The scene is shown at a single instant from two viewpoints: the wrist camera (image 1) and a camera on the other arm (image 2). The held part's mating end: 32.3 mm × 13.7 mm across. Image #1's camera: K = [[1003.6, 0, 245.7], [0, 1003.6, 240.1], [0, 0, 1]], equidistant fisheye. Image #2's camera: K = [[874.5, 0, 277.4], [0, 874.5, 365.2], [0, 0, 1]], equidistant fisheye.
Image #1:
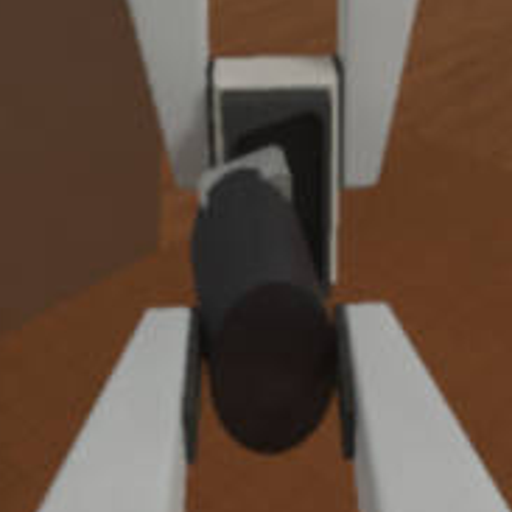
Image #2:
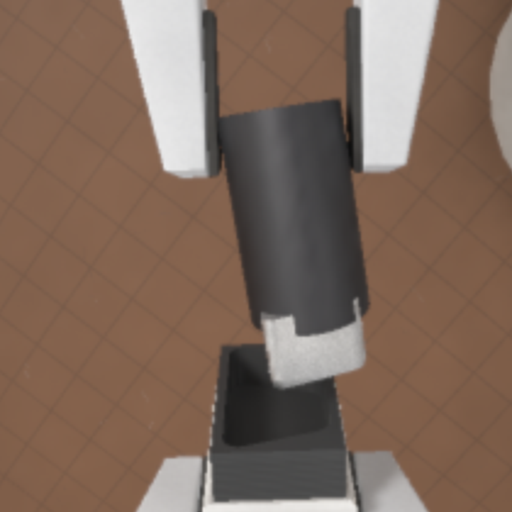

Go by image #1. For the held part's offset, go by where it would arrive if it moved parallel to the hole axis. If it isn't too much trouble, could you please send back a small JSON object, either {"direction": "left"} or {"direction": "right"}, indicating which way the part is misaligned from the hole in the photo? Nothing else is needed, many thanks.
{"direction": "left"}
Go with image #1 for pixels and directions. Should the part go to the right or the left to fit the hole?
It should go to the right.
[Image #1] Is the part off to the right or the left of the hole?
It's off to the left.
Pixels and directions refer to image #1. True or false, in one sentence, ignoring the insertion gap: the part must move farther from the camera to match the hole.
False, it must not move farther from the camera.
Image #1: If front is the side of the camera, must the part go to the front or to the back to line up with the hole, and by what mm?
To the front, 2 mm.
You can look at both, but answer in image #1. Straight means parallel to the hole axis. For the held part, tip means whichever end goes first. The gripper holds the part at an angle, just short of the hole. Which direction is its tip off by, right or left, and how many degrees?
Left, 8 degrees
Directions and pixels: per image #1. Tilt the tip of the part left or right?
Right
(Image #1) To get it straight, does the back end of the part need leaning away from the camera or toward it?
Toward the camera
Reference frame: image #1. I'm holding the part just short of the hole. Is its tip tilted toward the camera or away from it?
Toward the camera.
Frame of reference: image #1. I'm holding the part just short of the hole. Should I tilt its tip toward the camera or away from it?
Away from the camera.
